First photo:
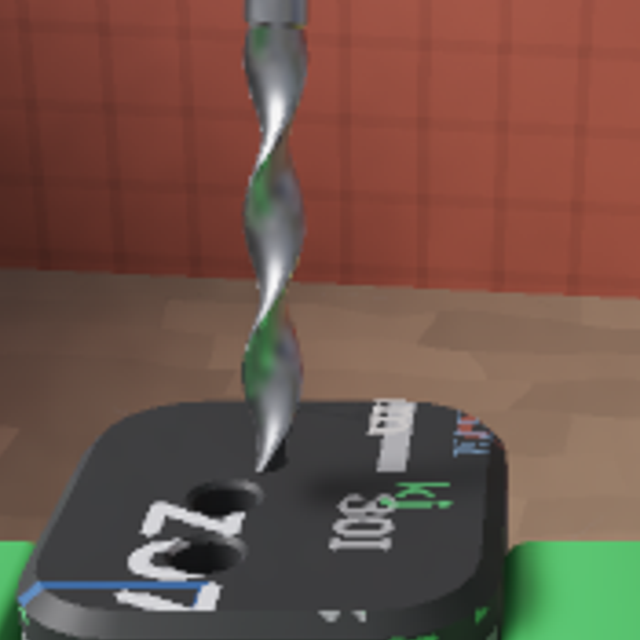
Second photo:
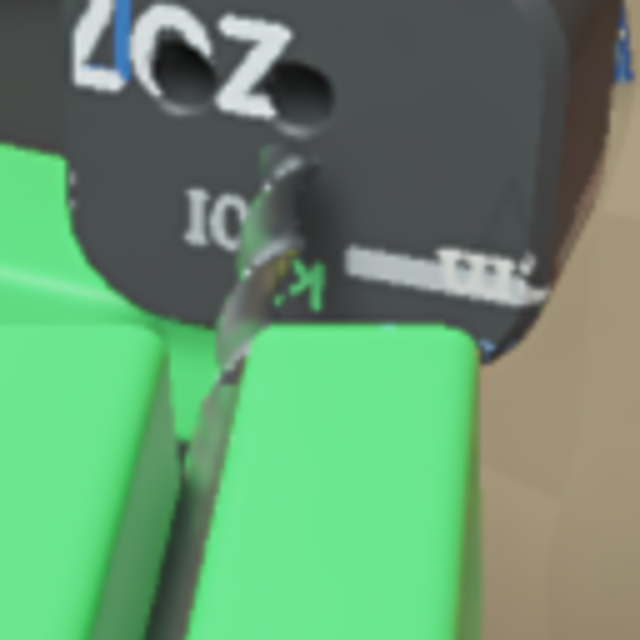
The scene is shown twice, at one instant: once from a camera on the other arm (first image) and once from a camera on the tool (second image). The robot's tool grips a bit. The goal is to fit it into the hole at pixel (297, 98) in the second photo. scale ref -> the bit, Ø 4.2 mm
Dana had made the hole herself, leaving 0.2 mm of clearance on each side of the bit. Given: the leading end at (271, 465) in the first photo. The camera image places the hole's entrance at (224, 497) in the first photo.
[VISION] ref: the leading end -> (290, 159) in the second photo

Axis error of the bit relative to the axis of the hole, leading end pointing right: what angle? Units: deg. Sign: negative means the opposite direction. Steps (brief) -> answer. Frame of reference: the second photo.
Leading end at (290, 159)
20 mm back along its center line: (255, 323)
If it were straight, that would be at (184, 298)
The difference has a component of 67.0 px right
At about 16.51 px/mm, that's 67.0 / 16.51 = 4.1 mm
Its tail end leans asin(4.1 / 20) = 12° that way, so its leading end points left
So: -12
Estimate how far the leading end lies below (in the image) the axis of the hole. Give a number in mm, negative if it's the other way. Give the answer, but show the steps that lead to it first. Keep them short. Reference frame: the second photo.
Leading end at (290, 159), hole at (297, 98)
Gap along the axis ≈ 2.3 mm
Pushed straight in, it lands at (301, 145)
Its miss has a component of 47.1 px down in the image
Scale that way ≈ 14.11 px/mm
Offset = 47.1 / 14.11 = 3.3 mm
So: 3.3
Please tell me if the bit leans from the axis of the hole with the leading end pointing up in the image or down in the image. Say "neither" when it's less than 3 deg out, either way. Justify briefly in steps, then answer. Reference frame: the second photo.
Leading end at (290, 159)
20 mm back along its center line: (255, 323)
If it were straight, that would be at (184, 298)
The difference has a component of 22.0 px down in the image
At about 15.3 px/mm, that's 22.0 / 15.3 = 1.4 mm
Its tail end leans asin(1.4 / 20) = 4° that way, so its leading end points up in the image
So: up
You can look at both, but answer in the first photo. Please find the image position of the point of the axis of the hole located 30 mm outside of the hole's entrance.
(184, 63)
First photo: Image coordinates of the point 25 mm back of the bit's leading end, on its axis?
(275, 92)
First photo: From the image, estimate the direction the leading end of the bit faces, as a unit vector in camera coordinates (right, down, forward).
[-0.05, 0.96, 0.27]
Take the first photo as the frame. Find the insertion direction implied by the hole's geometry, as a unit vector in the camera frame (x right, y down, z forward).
[0.00, 0.89, 0.46]
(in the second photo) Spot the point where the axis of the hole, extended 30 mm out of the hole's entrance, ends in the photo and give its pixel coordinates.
(129, 308)
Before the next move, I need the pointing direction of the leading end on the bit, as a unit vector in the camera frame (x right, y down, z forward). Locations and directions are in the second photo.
[0.01, -0.53, 0.85]
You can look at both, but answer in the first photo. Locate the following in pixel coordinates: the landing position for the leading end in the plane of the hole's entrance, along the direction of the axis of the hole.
(273, 494)
